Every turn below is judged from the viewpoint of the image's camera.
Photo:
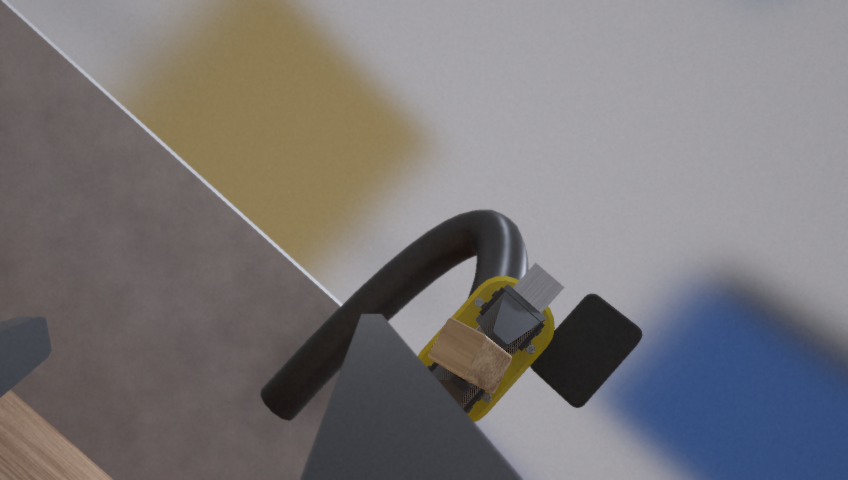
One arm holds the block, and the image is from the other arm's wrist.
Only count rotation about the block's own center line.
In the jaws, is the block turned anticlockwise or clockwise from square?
anticlockwise

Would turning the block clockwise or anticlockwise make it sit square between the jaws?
clockwise
